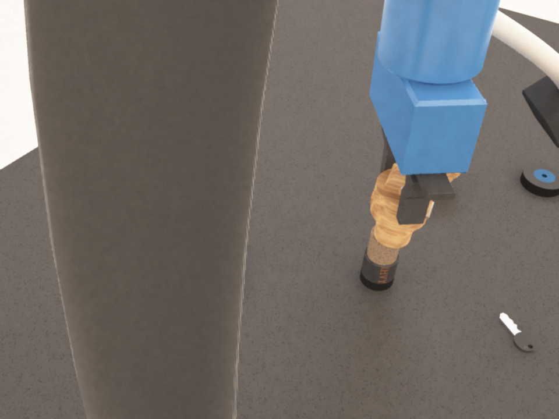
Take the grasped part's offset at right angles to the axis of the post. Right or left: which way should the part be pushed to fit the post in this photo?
It should be pushed to the left.
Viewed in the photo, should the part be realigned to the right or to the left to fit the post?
Left
